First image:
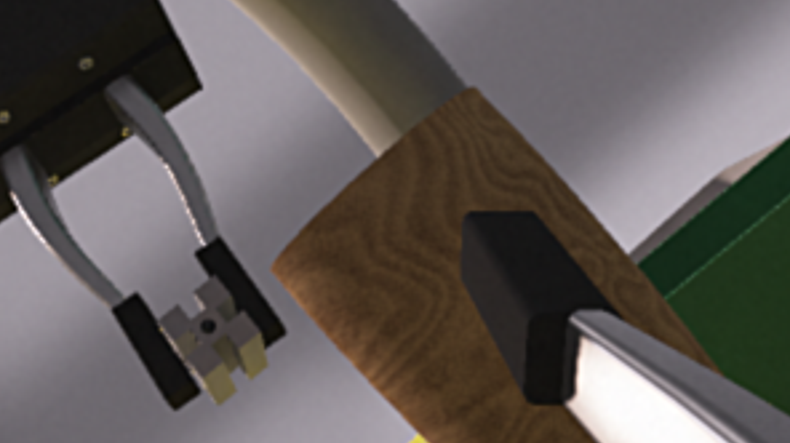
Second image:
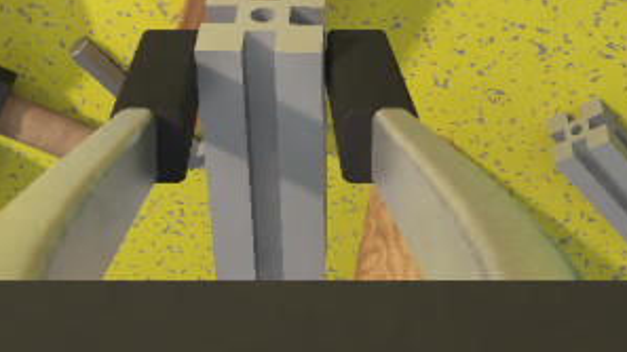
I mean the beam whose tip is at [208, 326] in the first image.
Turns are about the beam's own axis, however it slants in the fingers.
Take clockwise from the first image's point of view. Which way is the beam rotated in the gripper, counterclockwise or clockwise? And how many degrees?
counterclockwise, 5°
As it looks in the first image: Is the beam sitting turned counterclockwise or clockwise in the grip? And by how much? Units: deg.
counterclockwise, 5°
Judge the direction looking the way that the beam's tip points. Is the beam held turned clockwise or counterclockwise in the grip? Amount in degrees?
clockwise, 5°
